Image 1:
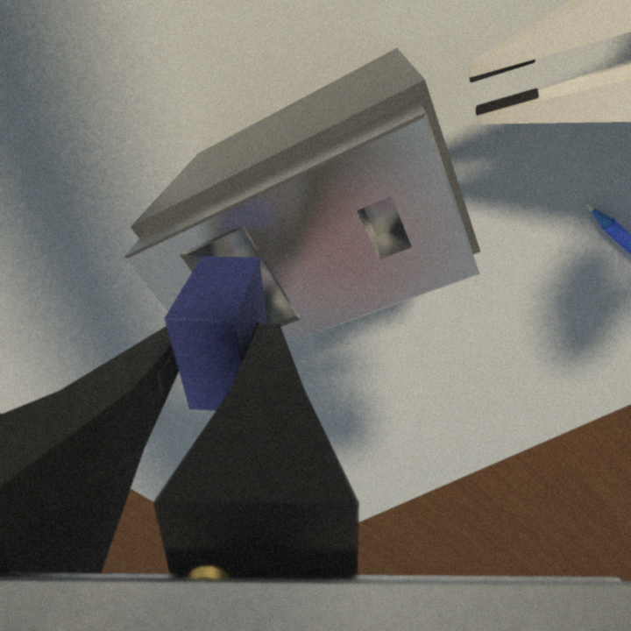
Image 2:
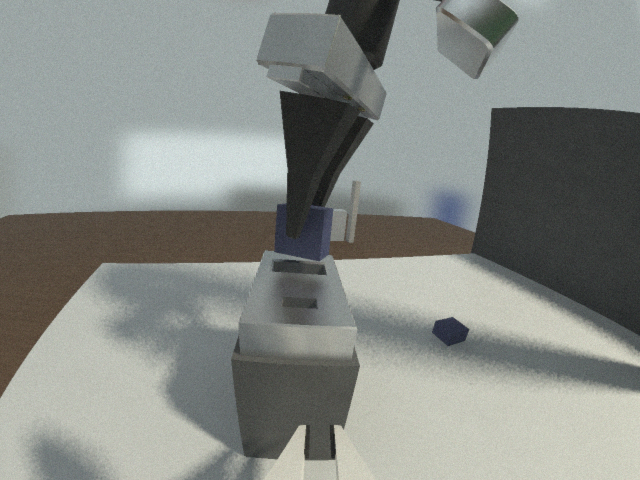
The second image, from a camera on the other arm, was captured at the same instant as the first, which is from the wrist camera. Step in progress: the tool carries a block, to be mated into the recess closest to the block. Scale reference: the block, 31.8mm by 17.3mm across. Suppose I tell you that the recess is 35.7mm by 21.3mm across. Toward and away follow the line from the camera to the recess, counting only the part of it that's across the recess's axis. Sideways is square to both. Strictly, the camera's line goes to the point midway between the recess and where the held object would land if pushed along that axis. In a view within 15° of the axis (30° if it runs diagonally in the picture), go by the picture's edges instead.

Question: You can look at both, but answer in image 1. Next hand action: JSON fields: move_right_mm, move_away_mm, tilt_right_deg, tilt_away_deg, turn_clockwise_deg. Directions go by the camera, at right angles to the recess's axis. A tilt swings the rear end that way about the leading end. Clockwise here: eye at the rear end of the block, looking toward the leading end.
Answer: {"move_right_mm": 0.1, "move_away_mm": 1.0, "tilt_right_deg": 2, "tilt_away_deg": -2, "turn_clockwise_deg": -25}

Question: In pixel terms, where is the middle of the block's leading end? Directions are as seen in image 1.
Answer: [237, 301]

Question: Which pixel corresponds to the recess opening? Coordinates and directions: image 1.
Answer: [242, 288]

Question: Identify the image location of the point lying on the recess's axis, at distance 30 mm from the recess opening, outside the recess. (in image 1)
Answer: [222, 344]

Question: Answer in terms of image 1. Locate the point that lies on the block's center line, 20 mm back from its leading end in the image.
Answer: [221, 341]

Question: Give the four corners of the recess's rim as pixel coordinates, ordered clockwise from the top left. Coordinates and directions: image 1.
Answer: [185, 256], [241, 230], [295, 317], [243, 337]

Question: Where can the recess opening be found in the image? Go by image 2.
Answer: [299, 266]

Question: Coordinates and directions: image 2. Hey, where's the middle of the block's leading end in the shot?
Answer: [301, 253]

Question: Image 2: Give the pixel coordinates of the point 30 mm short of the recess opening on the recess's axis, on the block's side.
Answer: [303, 222]

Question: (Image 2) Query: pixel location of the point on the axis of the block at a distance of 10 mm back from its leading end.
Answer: [302, 239]

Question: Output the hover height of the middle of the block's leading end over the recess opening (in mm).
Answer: 9.4

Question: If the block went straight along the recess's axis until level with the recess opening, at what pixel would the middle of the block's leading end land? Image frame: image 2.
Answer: [300, 267]

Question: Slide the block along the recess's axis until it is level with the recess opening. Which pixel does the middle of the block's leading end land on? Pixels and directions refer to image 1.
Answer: [243, 285]
